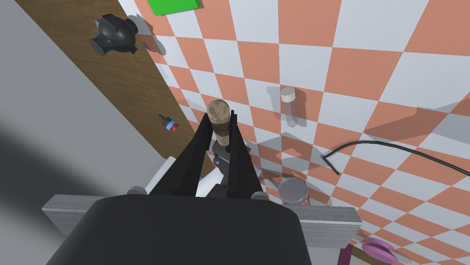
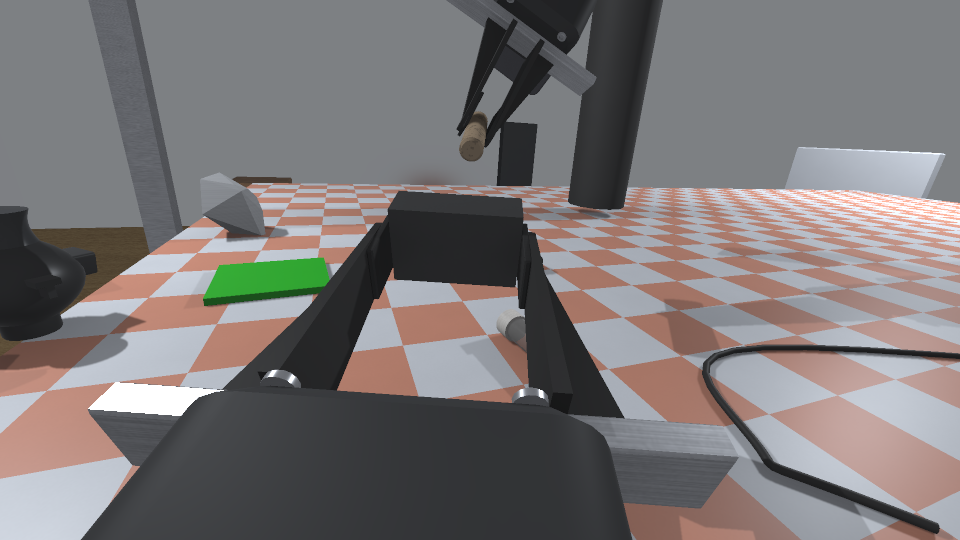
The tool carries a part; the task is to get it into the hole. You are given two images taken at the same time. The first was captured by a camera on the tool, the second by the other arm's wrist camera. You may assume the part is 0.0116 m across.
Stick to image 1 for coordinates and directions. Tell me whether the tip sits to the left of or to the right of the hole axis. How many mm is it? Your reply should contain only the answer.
Left, 3 mm
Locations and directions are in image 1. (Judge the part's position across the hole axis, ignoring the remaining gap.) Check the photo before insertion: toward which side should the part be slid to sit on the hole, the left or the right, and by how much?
The right, 3 mm
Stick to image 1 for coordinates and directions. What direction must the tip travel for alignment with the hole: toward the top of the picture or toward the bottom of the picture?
Up
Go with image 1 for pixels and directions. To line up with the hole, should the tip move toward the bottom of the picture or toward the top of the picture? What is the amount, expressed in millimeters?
Up, 7 mm
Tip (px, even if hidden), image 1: [224, 139]
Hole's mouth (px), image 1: [230, 147]
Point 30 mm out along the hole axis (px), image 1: [229, 141]
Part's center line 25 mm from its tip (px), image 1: [222, 130]
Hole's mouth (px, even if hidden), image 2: [454, 227]
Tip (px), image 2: [471, 150]
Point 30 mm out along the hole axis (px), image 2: [462, 193]
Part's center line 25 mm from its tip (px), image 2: [474, 136]
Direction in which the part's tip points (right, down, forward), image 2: [-0.05, 0.55, -0.83]
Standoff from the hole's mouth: 65 mm
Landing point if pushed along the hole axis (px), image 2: [457, 208]
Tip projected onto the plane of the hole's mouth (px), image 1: [227, 153]
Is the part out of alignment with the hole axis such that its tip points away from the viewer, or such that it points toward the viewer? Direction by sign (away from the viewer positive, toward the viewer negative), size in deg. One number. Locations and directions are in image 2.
0
